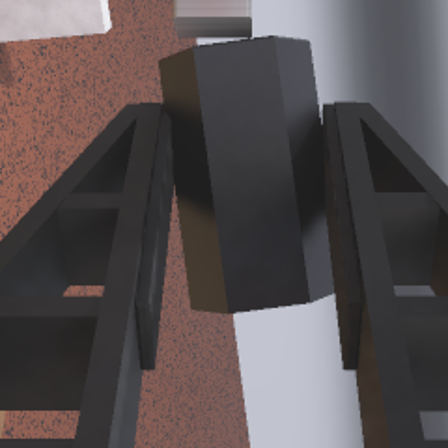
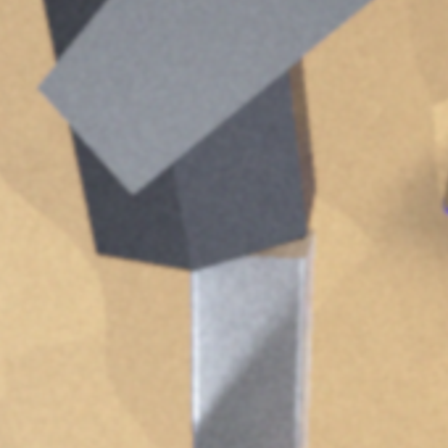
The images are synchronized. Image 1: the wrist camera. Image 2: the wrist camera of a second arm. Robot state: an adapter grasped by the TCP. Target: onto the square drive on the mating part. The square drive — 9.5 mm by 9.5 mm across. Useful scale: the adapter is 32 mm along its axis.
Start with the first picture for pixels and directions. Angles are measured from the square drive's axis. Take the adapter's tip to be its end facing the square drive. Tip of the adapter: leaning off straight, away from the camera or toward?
Toward

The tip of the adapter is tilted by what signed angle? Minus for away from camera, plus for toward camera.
+7°

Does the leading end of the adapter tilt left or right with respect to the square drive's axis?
left

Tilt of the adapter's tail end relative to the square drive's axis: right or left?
right

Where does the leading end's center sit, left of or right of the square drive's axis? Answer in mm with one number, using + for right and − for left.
3

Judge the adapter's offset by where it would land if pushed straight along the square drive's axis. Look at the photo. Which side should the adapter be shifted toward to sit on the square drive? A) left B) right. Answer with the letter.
A

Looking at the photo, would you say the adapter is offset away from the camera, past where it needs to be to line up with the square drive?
Yes
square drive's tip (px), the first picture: (213,28)
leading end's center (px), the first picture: (233,49)
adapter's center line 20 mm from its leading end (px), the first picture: (254,205)
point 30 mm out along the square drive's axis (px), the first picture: (212,272)
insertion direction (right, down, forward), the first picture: [0.00, -0.99, 0.16]
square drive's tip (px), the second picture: (254,240)
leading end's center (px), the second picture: (209,224)
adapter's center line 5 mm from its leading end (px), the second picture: (199,163)
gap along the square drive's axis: 2 mm
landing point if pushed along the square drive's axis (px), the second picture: (209,246)
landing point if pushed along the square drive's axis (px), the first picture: (233,35)
